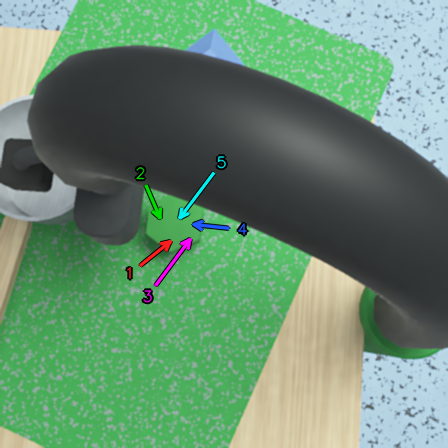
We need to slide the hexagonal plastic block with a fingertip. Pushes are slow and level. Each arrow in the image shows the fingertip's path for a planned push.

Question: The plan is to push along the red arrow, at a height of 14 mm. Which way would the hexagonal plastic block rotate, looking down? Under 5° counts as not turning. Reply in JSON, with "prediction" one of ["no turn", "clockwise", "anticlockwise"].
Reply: {"prediction": "anticlockwise"}
